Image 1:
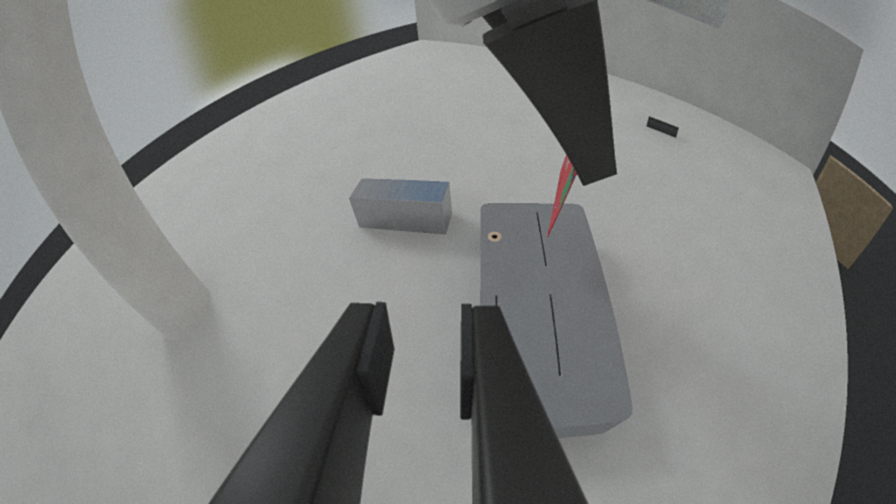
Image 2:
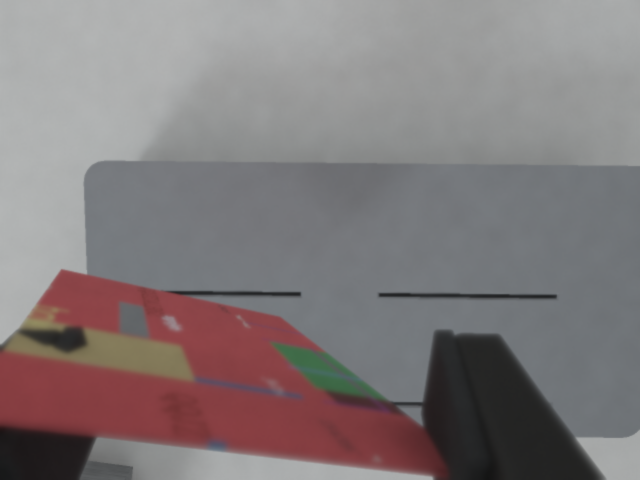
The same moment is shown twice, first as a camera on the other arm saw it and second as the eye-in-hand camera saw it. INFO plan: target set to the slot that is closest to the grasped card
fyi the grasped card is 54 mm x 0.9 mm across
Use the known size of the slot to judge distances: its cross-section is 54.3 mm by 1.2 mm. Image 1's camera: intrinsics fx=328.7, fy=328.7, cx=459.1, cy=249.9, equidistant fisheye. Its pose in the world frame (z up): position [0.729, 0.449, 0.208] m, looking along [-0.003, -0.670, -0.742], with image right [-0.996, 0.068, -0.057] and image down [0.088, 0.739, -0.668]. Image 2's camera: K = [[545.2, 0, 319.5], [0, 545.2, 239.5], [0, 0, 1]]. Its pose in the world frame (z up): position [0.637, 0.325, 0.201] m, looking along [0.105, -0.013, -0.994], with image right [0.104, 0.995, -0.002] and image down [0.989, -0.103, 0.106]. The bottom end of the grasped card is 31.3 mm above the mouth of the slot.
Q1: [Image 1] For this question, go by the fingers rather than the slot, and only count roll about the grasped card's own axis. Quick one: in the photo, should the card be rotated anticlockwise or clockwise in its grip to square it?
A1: It should be rotated anticlockwise in its grip.
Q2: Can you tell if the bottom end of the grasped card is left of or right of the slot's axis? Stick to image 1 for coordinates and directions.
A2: right
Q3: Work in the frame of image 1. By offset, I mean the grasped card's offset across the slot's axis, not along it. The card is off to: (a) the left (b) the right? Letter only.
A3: b
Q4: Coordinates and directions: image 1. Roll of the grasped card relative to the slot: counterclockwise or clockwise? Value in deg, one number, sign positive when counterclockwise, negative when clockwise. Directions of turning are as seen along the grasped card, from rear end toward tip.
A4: -16
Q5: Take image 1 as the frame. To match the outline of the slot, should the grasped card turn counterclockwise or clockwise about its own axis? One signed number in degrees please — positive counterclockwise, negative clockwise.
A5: 16
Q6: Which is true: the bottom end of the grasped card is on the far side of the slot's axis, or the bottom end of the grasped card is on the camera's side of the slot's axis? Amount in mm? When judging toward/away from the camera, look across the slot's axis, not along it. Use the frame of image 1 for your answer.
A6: far side, 3 mm
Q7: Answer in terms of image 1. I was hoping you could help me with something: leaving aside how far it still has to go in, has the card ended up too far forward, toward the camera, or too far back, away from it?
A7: back
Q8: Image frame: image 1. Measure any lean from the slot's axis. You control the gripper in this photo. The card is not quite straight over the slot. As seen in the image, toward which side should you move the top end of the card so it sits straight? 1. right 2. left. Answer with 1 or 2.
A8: 2
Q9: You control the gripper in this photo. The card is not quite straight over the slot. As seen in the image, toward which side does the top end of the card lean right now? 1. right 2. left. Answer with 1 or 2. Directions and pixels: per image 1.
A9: 1
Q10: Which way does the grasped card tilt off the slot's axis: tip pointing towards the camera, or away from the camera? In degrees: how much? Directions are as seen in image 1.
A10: away, 19°
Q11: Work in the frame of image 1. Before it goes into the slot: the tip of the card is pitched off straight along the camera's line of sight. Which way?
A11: Away from the lens
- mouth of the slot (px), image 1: [541, 236]
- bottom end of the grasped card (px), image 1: [554, 201]
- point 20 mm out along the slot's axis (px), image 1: [544, 216]
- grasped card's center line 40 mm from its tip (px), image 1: [568, 167]
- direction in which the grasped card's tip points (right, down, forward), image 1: [0.05, 0.37, 0.93]
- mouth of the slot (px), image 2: [211, 293]
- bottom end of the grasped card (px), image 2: [178, 296]
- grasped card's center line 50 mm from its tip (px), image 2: [210, 352]
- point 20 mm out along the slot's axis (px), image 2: [196, 308]
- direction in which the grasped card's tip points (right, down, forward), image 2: [-0.35, -0.08, 0.93]
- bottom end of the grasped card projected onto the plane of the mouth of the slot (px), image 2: [205, 274]
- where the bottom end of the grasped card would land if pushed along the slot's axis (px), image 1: [548, 234]
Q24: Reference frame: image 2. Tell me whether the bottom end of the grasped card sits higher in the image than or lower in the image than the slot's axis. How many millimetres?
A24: higher, 6 mm
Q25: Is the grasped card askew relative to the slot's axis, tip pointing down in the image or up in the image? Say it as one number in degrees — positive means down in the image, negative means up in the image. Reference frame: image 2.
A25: 1
